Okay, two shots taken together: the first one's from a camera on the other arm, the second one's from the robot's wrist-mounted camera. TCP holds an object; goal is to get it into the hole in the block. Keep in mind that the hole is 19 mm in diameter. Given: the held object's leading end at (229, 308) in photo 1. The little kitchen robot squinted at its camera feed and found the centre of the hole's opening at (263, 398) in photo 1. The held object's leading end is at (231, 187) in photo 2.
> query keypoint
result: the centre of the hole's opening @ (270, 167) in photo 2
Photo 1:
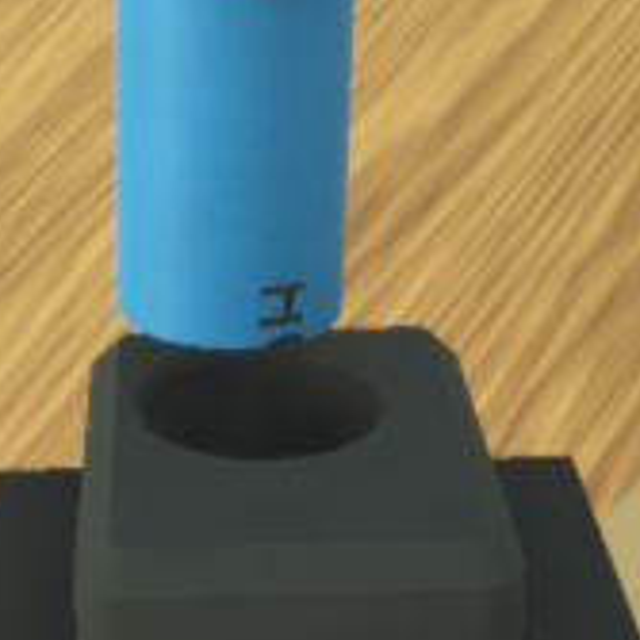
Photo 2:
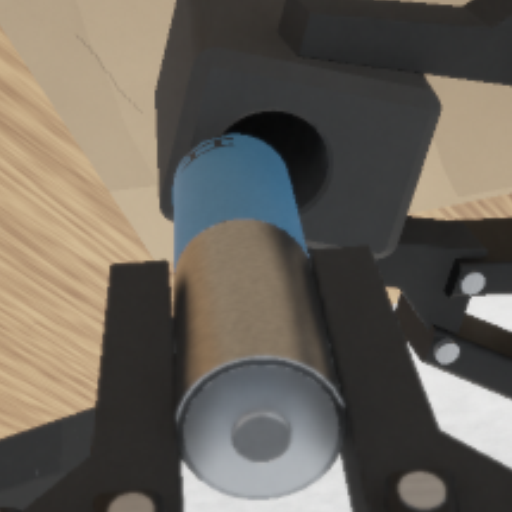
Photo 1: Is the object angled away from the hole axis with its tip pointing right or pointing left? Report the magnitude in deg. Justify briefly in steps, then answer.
Tip at (229, 308)
20 mm back along its center line: (233, 69)
If it were straight, that would be at (226, 71)
The difference has a component of 7.6 px right
At about 12.91 px/mm, that's 7.6 / 12.91 = 0.6 mm
Its back end leans asin(0.6 / 20) = 2° that way, so its tip points left
Answer: Left, 2 degrees

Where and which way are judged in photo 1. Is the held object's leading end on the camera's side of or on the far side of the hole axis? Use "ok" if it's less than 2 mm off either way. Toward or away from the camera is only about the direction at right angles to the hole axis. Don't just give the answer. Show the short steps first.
Photo 1: tip at (229, 308), hole at (263, 398)
Photo 2: tip at (231, 187), hole at (270, 167)
Let g be the gap along the axis, d the offset away from photo 1's camera, and s the offset to the right in photo 1
s ≈ -2.6 mm
In photo 1 it looks 7.3 mm out along the axis: 0.9 g + 0.44 d = 7.3
In photo 2 it looks -6.6 mm across the axis (right is positive): -0.88 d + 0.48 s = -6.6
Solving: g = 5.1 mm, d = 6.1 mm
Answer: Far side
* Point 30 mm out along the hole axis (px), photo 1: (260, 31)
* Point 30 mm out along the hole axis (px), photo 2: (292, 258)
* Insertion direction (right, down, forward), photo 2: [-0.04, -0.39, 0.92]
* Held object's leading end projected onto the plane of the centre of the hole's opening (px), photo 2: (229, 173)
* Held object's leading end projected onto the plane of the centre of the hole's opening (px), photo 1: (230, 365)

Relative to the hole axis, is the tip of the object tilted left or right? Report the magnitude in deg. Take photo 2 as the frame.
Right, 1 degree
